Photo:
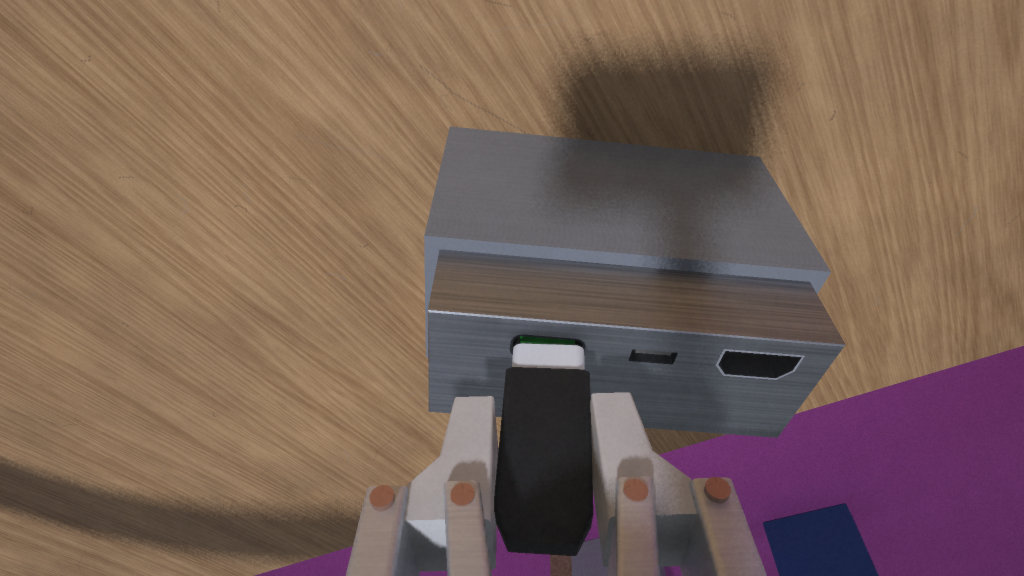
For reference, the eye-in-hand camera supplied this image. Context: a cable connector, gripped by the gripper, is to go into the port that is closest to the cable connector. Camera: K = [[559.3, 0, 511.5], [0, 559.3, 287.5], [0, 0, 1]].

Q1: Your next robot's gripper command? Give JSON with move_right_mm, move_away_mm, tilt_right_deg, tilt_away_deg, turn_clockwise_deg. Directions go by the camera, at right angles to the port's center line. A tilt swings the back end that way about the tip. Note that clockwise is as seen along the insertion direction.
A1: {"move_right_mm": -0.3, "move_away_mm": 1.6, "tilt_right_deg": 3, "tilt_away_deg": -6, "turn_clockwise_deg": 8}
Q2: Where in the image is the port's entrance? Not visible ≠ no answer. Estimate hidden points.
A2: (547, 348)
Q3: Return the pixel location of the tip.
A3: (548, 352)
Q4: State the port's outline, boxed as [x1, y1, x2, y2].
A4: [512, 336, 582, 360]
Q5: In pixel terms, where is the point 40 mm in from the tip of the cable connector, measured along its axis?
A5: (543, 508)
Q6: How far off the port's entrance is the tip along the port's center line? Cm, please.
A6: 0.28 cm
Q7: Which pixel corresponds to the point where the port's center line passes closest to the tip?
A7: (547, 356)
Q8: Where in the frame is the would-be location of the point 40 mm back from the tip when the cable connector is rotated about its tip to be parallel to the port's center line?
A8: (553, 499)
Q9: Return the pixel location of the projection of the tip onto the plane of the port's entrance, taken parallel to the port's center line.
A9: (548, 344)
